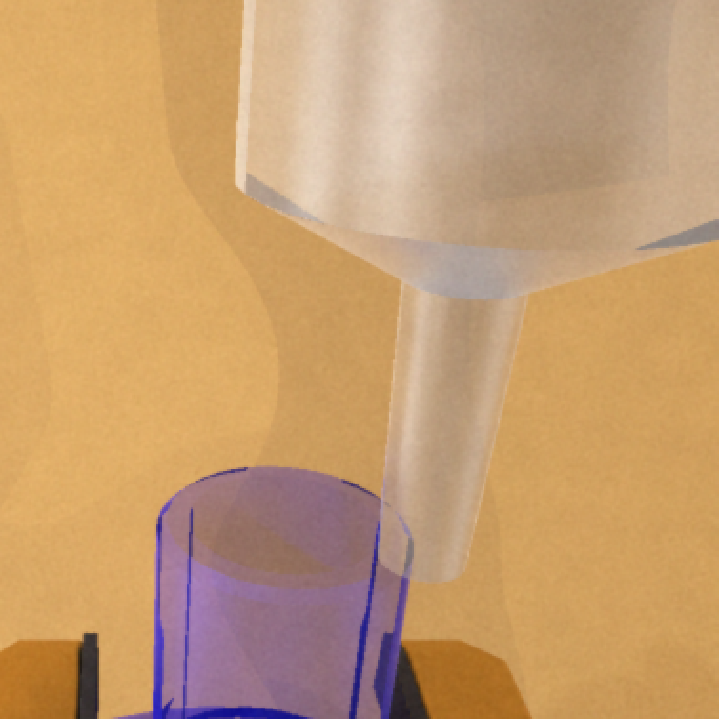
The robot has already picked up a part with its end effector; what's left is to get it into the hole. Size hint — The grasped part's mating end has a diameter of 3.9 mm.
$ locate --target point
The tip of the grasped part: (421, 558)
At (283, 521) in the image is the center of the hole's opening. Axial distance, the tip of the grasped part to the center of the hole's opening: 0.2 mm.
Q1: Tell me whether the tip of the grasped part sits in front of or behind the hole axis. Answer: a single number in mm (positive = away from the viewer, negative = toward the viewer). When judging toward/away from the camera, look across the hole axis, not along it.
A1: -1.5
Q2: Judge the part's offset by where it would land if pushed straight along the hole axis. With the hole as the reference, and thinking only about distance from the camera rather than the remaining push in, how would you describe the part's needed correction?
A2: Further from the camera
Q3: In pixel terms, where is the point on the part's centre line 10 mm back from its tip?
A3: (463, 292)
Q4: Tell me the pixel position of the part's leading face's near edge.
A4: (421, 581)
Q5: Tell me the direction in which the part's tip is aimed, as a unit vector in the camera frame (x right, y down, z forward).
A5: [0.00, 0.90, 0.43]
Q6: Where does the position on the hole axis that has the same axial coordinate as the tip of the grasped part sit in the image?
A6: (284, 517)
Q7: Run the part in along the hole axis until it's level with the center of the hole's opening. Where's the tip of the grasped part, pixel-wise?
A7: (420, 561)
